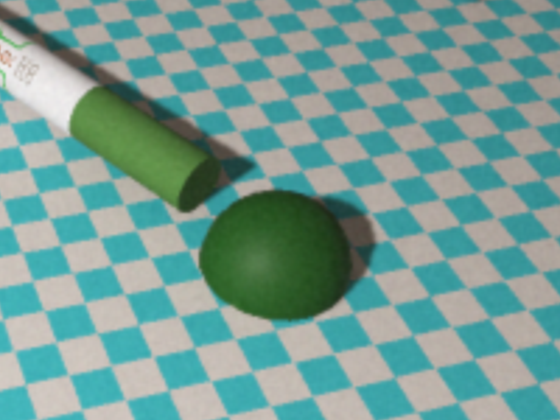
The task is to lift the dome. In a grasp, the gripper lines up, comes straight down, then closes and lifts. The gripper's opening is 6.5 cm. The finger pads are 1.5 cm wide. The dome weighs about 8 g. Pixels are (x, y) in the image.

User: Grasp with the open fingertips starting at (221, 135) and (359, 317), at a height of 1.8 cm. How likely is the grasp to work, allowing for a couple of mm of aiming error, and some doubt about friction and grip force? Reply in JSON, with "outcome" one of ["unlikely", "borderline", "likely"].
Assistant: {"outcome": "unlikely"}
